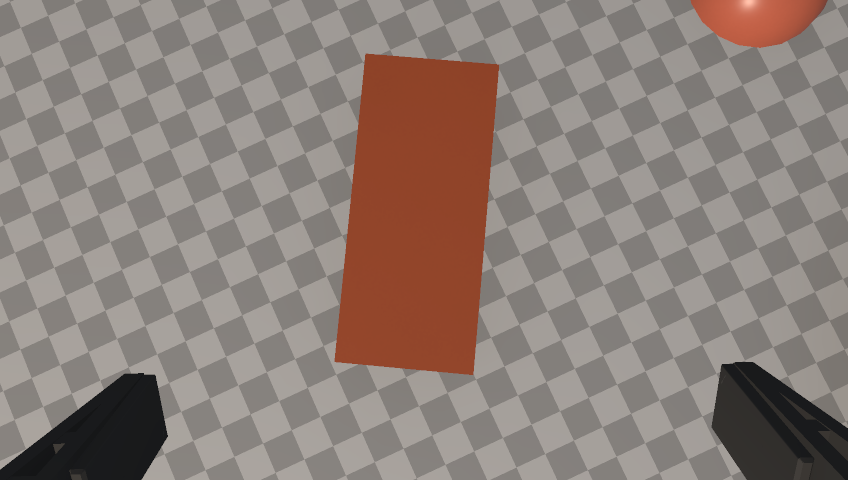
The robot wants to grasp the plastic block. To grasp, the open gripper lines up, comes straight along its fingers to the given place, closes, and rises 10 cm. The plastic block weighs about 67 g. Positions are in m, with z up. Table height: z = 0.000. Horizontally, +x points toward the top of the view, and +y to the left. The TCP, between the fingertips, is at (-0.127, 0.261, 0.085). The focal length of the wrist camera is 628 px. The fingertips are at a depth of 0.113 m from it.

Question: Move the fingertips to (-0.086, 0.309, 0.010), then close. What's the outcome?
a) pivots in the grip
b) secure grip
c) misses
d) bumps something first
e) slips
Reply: d
